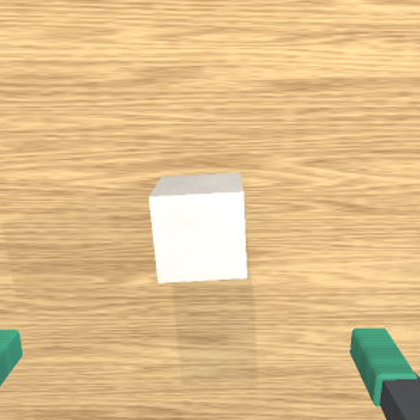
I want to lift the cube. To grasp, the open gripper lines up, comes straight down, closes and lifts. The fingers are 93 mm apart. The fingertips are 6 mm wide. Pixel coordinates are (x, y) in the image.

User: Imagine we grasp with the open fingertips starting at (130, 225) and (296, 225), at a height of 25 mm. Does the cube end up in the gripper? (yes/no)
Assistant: yes
